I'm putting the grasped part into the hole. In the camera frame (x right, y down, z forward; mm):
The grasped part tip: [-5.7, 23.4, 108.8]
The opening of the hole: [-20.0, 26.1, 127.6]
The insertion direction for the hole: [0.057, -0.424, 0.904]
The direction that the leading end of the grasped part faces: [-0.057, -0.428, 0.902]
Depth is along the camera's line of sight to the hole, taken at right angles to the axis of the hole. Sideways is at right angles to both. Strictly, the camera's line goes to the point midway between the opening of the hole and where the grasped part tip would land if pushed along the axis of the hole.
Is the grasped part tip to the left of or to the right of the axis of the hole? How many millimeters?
Right, 12 mm
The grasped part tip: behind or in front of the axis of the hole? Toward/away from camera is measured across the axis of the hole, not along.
In front
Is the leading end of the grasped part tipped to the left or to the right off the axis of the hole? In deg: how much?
Left, 6°
